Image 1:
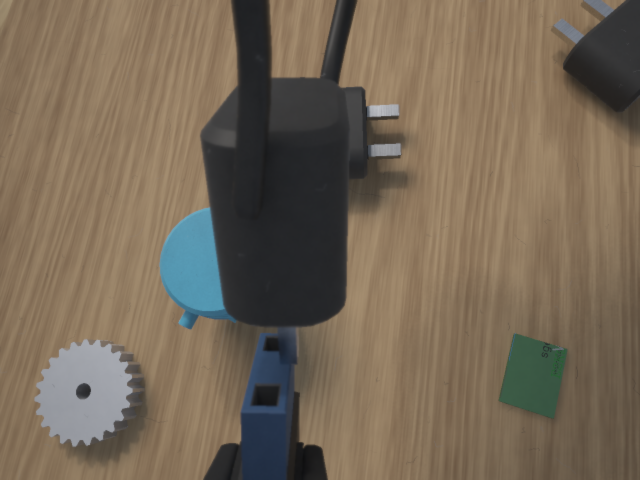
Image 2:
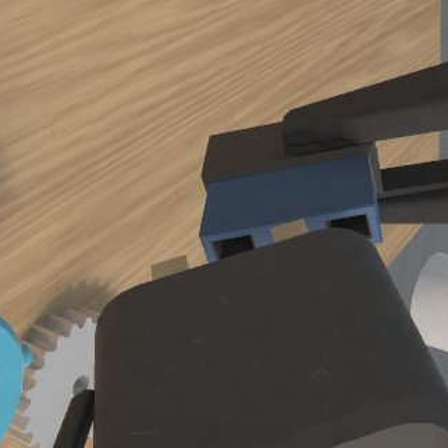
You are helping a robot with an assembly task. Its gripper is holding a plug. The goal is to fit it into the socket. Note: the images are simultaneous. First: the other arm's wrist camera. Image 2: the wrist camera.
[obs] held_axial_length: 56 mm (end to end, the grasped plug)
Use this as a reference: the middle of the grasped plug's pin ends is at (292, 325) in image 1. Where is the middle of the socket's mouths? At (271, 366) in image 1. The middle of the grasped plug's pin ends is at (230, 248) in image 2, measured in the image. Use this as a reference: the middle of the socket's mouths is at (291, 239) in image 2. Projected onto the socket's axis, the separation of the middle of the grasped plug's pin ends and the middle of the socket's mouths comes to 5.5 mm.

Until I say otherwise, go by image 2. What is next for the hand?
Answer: Swing the plug's rear end 13 degrees left and 2 degrees farther from the camera, pivoting on its tip. Move the plug 11.0 mm right and 1.2 mm farther from the camera. Then guide it straight in.
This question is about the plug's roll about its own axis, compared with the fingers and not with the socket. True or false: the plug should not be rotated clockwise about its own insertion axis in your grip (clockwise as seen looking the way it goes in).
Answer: False
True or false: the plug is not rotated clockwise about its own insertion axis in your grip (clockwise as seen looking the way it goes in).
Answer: True
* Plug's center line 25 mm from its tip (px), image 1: (288, 239)
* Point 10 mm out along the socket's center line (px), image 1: (271, 327)
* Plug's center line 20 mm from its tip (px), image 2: (247, 321)
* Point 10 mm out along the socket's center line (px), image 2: (290, 273)
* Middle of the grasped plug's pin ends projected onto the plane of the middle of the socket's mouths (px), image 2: (232, 230)
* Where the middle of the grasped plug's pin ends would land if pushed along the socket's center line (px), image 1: (292, 345)
